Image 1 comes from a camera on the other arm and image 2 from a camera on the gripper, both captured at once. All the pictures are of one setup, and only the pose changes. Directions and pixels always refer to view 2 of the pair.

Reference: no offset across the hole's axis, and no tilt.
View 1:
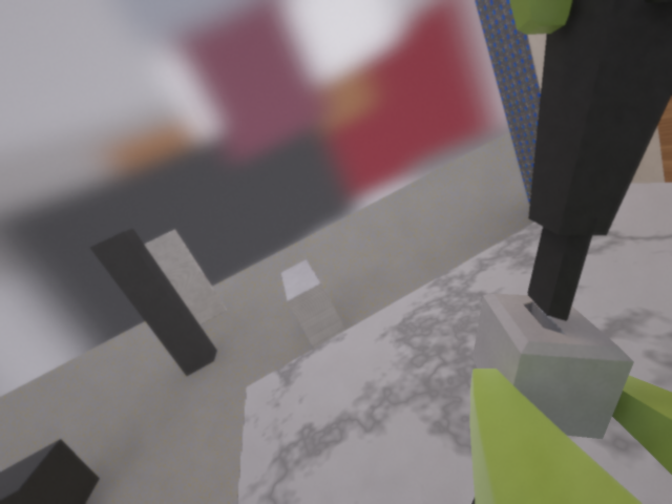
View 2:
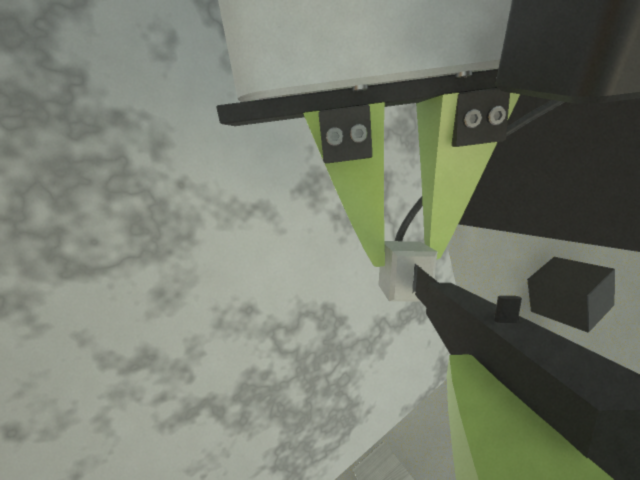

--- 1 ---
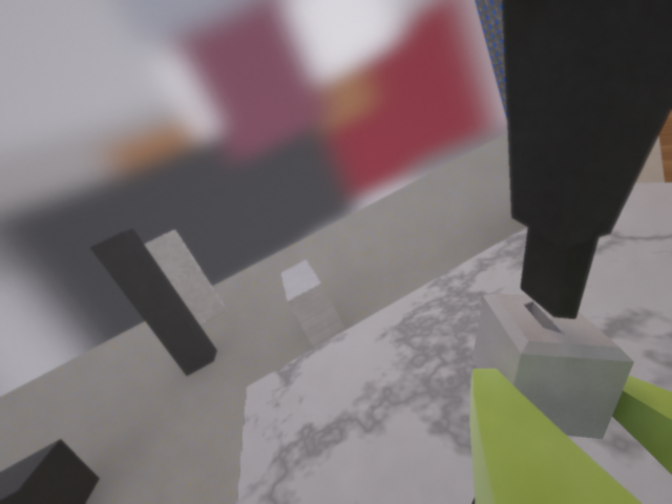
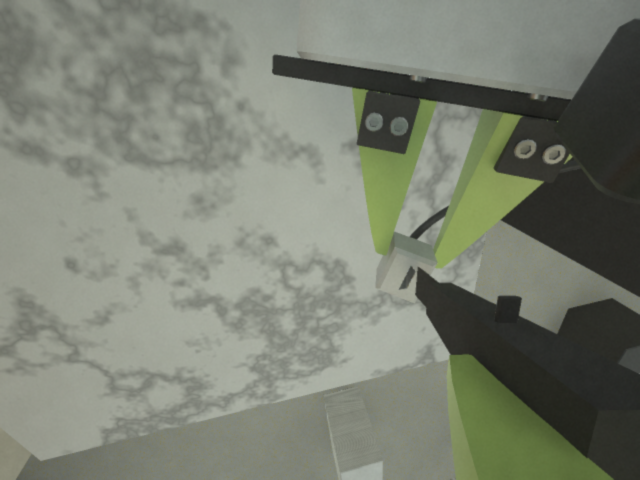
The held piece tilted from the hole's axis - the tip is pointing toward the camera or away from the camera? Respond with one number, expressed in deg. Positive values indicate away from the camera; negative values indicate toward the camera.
6

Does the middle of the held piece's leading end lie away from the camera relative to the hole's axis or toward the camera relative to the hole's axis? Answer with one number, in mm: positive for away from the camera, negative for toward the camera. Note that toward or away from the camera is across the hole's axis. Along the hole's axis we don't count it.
-1.9

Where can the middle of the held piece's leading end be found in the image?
[419, 280]

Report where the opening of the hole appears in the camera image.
[407, 279]
